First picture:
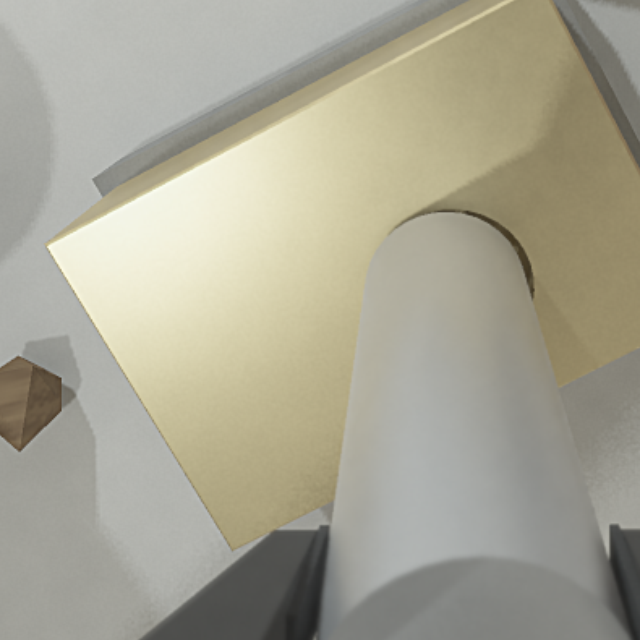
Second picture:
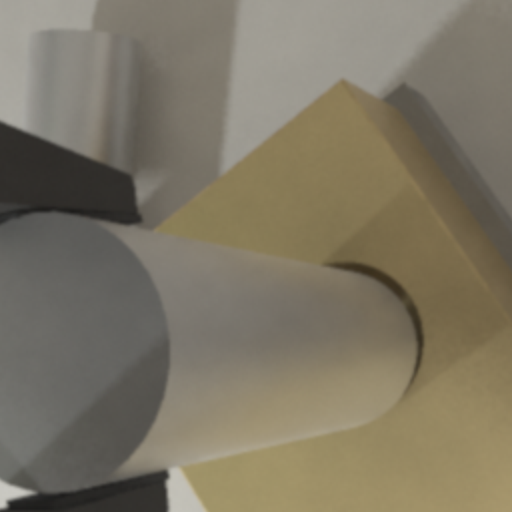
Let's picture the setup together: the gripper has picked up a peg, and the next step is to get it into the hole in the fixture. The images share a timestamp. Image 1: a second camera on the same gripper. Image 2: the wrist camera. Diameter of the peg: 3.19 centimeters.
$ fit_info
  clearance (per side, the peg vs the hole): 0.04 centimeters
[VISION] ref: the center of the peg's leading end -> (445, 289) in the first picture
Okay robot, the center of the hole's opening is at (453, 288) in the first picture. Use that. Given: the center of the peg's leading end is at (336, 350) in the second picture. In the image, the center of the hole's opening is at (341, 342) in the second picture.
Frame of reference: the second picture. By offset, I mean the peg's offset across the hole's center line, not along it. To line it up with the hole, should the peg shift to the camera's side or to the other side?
the camera's side
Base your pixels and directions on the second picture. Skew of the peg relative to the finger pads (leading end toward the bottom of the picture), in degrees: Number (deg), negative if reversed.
3
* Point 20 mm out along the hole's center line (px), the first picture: (451, 324)
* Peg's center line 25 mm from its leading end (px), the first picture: (448, 338)
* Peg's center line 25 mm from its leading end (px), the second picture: (297, 350)
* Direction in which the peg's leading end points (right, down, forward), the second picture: [0.51, -0.05, 0.86]
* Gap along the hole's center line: 0.26 cm
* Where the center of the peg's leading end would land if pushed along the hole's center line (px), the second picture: (339, 349)
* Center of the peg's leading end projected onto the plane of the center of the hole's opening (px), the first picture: (445, 285)
